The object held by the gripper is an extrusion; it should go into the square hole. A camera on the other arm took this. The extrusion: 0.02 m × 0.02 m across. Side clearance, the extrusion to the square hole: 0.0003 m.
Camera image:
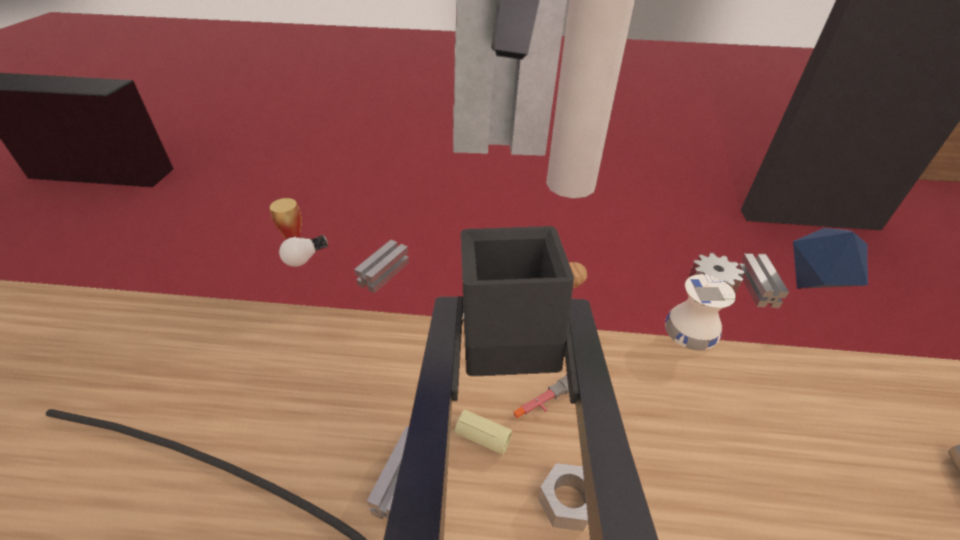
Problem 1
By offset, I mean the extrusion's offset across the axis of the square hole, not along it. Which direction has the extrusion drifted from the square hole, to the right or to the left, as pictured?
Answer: It has drifted to the left.
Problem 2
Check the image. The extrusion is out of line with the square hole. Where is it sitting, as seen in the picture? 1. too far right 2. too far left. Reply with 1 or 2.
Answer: 2
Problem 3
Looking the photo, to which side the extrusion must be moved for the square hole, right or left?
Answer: Right
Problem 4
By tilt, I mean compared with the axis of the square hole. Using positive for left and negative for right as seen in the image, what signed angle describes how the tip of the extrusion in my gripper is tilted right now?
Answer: 4°
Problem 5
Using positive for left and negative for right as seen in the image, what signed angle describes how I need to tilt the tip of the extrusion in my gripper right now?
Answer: -4°
